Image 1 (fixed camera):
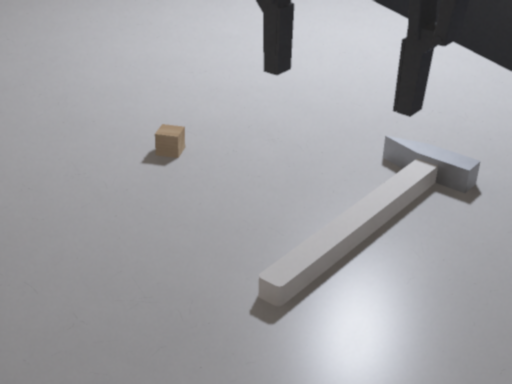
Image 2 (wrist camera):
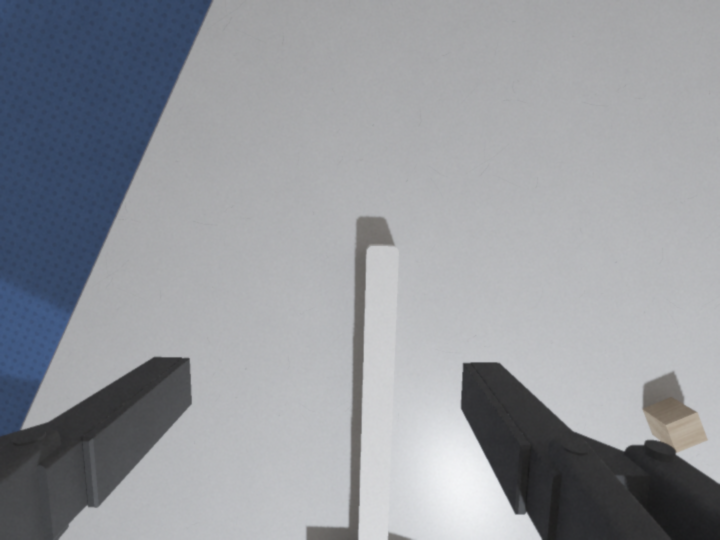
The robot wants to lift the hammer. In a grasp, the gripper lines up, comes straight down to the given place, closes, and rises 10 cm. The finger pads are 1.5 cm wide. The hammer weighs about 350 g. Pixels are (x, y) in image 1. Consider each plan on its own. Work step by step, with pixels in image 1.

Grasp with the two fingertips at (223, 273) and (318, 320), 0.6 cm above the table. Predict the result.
Way in: clear.
The fingers overlap it by 1.1 cm from their tips.
Width at the pads: 2.0 cm
Once gripped, the pads press on it head-on.
Weight: about 350 g
Center of mass: (425, 172), 22.4 cm horizontally from the middle of where it's gripped
That's more twist than the pads can resist.
Answer: It swings in the fingers, since they grip too far from its center of mass.

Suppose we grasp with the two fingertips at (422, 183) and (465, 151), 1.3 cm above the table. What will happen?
Way in: a finger hits the hammer at (415, 176).
Answer: A finger hits the hammer on the way in.

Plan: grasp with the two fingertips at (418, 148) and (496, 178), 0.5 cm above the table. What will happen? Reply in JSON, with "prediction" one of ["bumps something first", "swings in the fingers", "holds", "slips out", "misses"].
Way in: clear.
Between the pads: nothing. They close 0.6 cm to the side of it.
Answer: {"prediction": "misses"}

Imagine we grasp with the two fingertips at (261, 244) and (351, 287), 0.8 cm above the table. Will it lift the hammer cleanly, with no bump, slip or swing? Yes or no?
Way in: clear.
The fingers overlap it by 0.9 cm from their tips.
Width at the pads: 2.0 cm
Once gripped, the pads press on it head-on.
Weight: about 350 g
Center of mass: (425, 172), 18.3 cm horizontally from the middle of where it's gripped
That's more twist than the pads can resist.
Answer: No
